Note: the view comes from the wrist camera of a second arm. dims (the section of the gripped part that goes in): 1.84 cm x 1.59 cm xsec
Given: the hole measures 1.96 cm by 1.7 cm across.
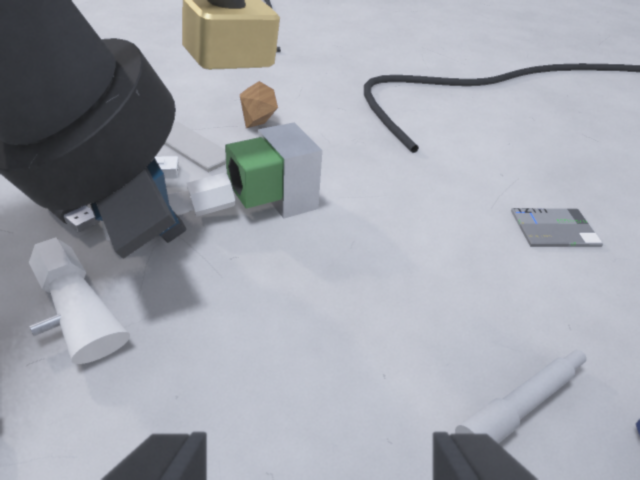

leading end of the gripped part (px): [230, 189]
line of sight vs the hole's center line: 73°

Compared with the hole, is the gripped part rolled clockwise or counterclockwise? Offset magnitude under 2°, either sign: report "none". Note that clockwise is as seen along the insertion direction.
clockwise

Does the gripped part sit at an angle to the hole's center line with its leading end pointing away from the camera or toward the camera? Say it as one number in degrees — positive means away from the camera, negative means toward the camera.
-10

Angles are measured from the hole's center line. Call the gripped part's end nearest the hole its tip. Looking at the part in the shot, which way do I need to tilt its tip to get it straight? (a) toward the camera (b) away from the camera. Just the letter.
b

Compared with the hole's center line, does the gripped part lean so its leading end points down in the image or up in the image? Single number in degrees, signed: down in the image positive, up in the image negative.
-2

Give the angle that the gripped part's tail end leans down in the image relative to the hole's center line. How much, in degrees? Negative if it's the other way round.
+2

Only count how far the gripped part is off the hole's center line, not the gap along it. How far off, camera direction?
6.2 mm too far from the camera.

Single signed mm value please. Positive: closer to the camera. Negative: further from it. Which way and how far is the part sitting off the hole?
-6.2
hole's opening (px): [235, 176]
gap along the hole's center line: 2.3 mm
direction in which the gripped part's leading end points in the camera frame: [0.93, -0.29, 0.23]
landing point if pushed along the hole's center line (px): [234, 188]
